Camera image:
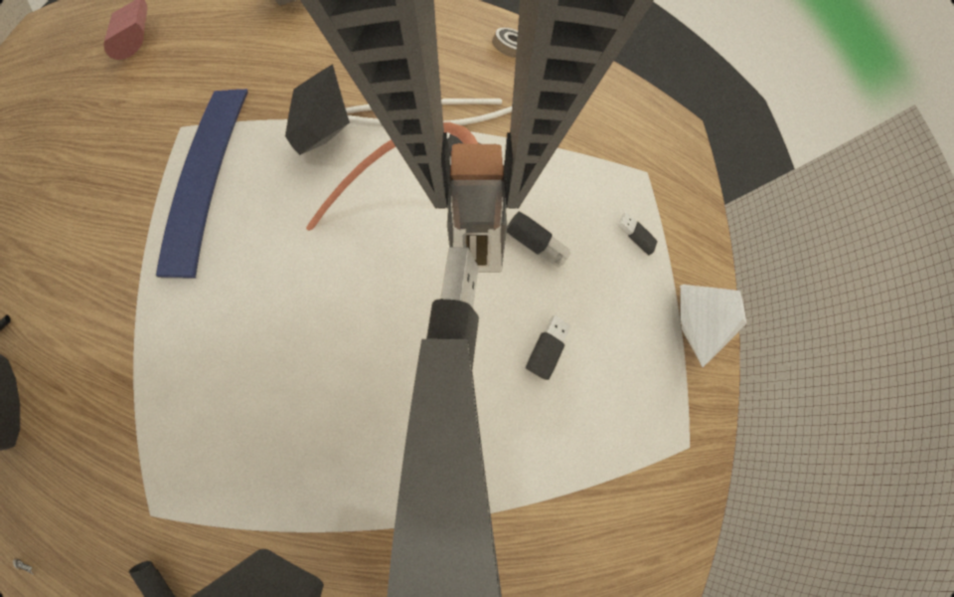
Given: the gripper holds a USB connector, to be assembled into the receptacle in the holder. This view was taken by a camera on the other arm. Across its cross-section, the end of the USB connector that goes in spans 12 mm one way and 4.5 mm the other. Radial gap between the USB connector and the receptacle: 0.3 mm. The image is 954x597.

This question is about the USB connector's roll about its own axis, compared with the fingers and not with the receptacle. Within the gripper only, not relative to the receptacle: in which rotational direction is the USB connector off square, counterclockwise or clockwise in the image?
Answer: Counterclockwise
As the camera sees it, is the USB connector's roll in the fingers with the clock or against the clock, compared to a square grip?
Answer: against the clock
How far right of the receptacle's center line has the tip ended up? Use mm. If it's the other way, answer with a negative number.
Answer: -2.8
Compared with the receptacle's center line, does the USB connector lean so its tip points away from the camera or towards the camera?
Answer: towards
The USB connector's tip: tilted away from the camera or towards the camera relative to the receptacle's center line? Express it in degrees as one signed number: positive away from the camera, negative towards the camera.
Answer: -12.0
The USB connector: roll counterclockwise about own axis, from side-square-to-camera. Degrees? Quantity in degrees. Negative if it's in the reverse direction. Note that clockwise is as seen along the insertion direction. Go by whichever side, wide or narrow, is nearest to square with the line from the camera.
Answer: 15.9
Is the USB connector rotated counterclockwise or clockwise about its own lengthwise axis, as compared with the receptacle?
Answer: counterclockwise
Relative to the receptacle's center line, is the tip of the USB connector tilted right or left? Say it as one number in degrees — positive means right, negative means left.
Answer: 6.9
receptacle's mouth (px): (477, 251)
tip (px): (464, 257)
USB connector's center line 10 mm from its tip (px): (458, 299)
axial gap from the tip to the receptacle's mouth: 1.8 mm
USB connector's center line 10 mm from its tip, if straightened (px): (463, 296)
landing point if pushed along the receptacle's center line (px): (464, 251)
